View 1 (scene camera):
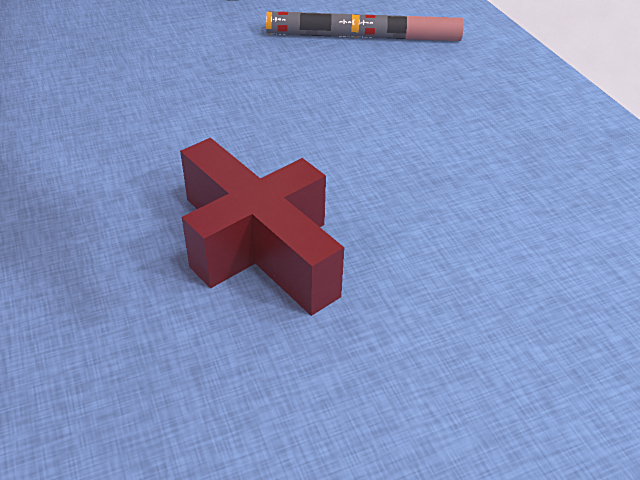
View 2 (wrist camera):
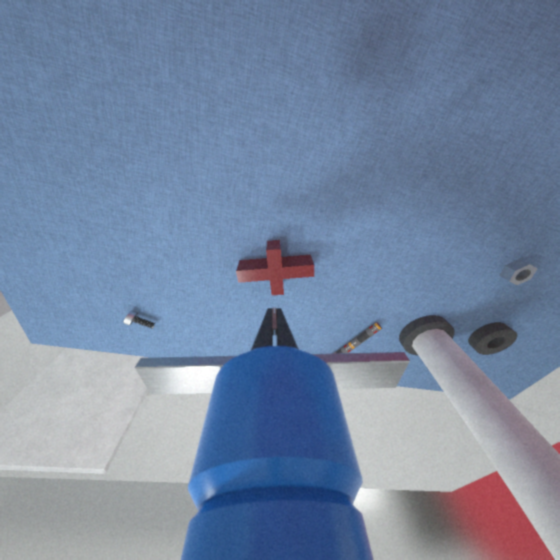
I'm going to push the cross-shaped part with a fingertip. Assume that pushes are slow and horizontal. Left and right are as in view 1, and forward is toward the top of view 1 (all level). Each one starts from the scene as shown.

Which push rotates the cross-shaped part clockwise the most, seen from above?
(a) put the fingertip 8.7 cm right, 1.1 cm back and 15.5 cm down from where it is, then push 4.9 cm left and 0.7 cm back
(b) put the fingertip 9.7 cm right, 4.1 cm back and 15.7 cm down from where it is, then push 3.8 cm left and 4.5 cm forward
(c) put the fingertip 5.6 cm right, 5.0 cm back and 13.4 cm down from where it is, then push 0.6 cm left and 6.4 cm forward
(a)

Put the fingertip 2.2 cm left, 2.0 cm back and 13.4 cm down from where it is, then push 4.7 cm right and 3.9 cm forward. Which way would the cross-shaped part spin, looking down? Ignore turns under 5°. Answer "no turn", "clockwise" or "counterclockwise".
no turn

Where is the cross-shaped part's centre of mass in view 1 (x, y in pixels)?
[257, 221]

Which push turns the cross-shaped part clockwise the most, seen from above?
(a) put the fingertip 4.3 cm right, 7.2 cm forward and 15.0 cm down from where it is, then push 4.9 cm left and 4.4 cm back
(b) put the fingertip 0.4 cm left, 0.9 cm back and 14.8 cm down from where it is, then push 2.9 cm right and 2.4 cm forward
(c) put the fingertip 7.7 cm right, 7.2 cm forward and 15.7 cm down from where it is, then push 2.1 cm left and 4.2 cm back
(c)

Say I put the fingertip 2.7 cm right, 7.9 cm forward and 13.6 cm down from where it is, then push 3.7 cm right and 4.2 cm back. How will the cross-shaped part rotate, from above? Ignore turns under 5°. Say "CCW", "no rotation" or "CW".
CW

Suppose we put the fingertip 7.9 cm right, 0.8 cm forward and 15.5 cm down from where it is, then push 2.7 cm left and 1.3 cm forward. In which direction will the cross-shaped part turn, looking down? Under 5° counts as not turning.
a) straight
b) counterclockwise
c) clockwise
c

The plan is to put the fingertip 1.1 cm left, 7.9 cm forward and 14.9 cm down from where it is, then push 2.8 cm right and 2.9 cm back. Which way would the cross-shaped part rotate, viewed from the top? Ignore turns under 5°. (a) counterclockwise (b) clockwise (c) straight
c

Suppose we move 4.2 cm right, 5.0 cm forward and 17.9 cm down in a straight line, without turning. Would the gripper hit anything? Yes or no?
Yes

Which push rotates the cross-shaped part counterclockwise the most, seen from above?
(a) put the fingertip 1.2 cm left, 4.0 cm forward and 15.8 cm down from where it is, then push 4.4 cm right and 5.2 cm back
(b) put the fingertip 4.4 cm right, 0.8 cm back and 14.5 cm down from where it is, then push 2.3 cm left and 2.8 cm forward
(a)
